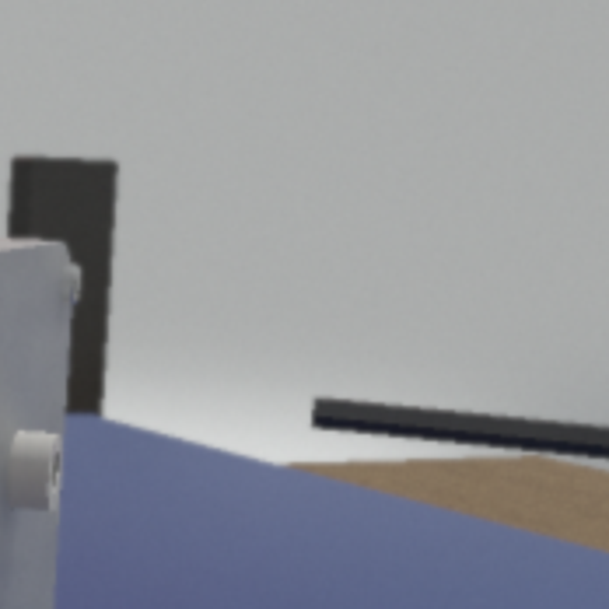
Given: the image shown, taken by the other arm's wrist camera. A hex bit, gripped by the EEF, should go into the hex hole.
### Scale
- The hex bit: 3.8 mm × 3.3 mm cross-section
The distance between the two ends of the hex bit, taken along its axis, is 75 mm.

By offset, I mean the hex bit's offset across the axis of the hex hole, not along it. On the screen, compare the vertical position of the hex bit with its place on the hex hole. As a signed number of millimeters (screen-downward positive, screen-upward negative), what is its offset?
-9.3 mm
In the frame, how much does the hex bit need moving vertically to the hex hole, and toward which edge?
9.3 mm, toward the bottom edge
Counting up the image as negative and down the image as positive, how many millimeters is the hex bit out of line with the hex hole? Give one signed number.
-9.3 mm
